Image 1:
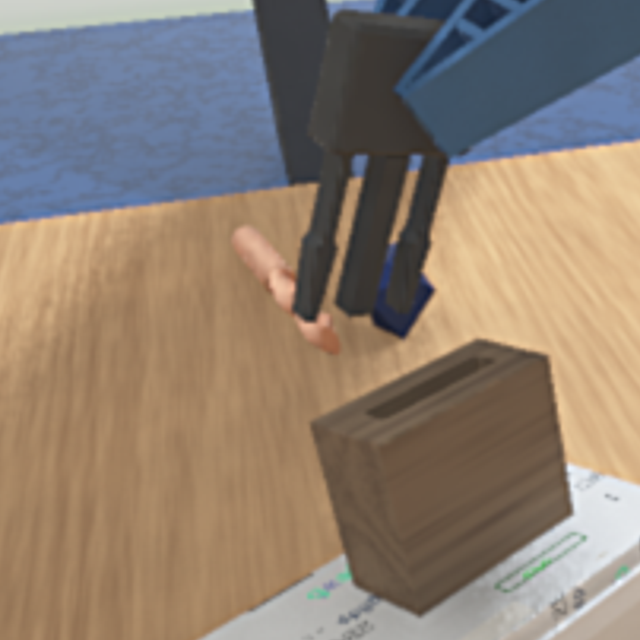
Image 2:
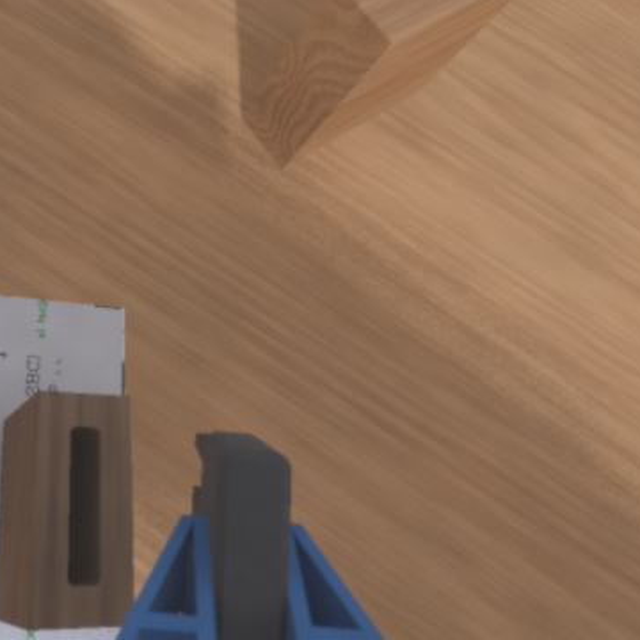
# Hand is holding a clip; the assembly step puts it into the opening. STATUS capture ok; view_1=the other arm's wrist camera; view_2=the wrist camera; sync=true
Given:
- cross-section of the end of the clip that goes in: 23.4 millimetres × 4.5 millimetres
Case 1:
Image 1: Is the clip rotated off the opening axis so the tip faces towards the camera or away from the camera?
away

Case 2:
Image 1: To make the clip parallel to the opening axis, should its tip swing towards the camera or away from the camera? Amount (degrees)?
towards, 9°

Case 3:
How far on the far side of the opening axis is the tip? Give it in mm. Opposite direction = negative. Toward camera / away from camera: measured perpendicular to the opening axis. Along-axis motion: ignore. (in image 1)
14.3

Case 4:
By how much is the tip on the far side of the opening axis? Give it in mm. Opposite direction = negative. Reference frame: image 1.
14.3

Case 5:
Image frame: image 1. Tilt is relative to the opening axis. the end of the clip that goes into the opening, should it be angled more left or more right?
right

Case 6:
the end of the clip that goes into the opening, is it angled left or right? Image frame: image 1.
left

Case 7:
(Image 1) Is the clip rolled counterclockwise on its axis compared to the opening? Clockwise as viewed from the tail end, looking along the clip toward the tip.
no
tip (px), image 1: (352, 311)
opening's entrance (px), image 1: (432, 386)
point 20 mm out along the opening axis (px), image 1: (406, 265)
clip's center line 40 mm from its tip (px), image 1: (409, 73)
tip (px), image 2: (205, 501)
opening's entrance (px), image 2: (84, 502)
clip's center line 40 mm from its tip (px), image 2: (240, 576)
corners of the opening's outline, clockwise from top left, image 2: (70, 426), (100, 427), (100, 585), (67, 586)
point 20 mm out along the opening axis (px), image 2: (126, 492)
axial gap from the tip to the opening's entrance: 9.7 mm
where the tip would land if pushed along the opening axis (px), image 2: (181, 505)
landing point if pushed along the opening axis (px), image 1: (365, 365)

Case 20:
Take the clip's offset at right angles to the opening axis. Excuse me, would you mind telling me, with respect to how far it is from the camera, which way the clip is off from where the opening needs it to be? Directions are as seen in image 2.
Too far from the camera

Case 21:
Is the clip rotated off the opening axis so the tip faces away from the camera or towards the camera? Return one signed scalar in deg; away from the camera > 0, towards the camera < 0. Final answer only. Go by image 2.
23

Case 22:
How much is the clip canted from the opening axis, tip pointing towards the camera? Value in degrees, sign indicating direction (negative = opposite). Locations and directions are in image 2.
-23

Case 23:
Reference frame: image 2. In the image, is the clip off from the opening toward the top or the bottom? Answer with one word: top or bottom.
bottom

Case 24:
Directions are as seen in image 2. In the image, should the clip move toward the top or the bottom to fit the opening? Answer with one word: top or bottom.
top
